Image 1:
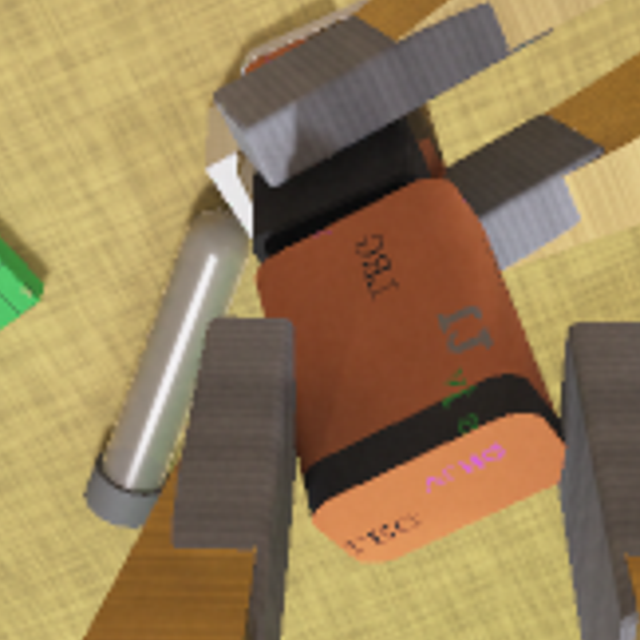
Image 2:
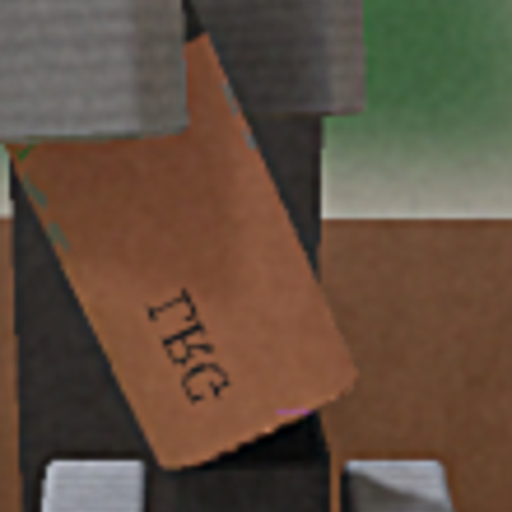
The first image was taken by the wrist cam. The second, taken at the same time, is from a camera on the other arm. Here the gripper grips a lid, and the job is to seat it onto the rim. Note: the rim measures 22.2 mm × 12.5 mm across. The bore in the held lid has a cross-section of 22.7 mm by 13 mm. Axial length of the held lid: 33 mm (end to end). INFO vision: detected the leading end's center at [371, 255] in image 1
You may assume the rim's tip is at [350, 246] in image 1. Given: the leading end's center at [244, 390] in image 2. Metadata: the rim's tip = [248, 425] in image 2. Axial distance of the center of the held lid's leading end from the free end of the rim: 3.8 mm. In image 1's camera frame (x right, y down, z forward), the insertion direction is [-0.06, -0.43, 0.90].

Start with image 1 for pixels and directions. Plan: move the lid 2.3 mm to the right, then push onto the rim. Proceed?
Not yet. That move goes the wrong way. Swing the lid's rear end 7 degrees to the left and 23 degrees toward the viewer, pivoting on its leading end. Twist it 6 degrees clockwise, as seen from its rear end. Move the lid 2.3 mm to the left. Then slide it straight on.
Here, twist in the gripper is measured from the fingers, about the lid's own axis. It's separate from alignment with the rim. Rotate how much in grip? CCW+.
-26°
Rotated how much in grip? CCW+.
+26°
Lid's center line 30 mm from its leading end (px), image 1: [437, 465]
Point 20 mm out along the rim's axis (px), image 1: [359, 326]
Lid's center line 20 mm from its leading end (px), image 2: [141, 170]
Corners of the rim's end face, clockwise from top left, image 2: [175, 387], [312, 387], [333, 469], [173, 469]
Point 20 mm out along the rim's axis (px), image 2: [250, 190]
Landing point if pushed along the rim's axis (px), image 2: [243, 433]
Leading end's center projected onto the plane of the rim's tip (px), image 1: [369, 241]
